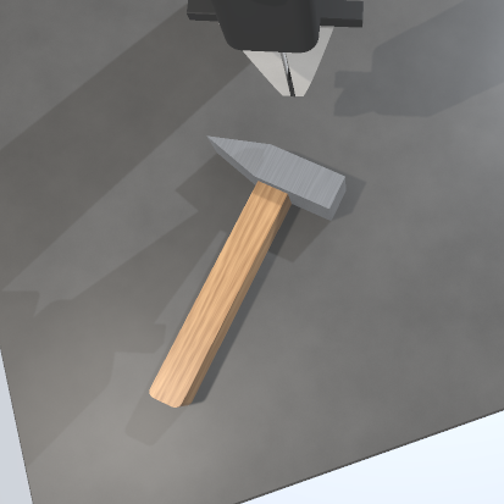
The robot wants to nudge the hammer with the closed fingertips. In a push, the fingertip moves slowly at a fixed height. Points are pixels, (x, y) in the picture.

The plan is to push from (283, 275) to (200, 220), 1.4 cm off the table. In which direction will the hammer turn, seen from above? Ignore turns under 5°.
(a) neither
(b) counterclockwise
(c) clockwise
c
